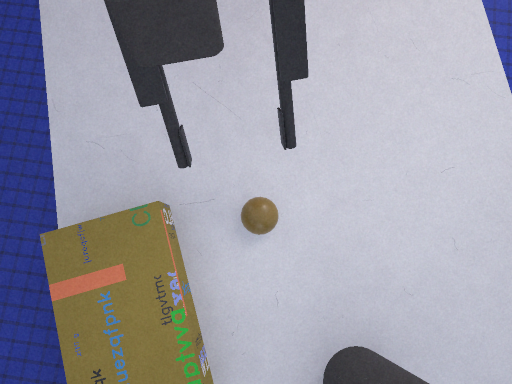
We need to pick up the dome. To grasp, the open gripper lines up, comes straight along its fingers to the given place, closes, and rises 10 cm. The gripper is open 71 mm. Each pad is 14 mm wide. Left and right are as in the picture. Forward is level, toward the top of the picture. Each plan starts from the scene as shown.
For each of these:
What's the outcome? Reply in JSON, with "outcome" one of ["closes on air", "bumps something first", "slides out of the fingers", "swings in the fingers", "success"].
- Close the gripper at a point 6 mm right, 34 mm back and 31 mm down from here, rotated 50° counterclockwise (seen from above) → {"outcome": "closes on air"}
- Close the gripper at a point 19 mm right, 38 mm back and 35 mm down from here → {"outcome": "slides out of the fingers"}
